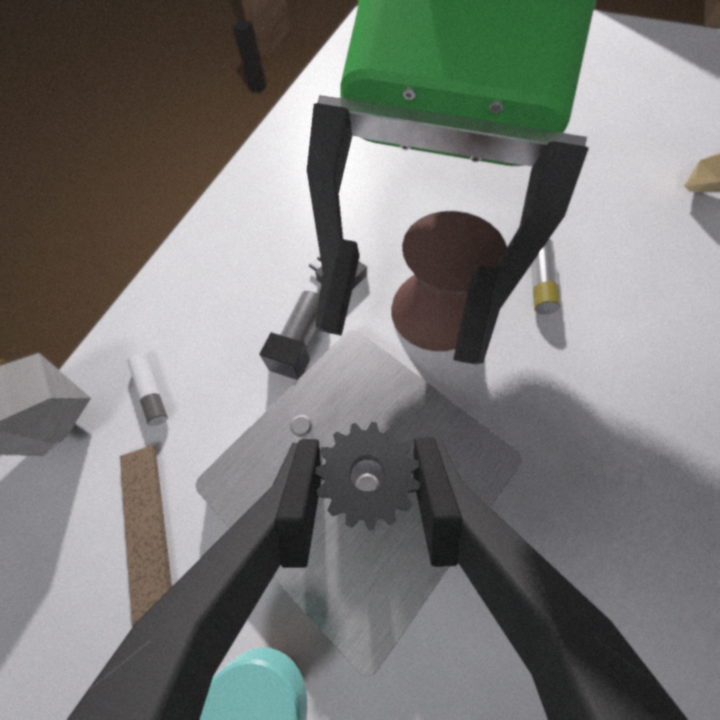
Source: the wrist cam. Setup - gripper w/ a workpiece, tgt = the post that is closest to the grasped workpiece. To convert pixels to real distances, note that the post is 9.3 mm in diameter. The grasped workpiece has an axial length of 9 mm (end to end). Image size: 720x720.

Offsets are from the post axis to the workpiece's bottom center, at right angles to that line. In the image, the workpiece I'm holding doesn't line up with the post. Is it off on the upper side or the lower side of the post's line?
upper
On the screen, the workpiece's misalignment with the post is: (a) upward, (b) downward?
(a) upward
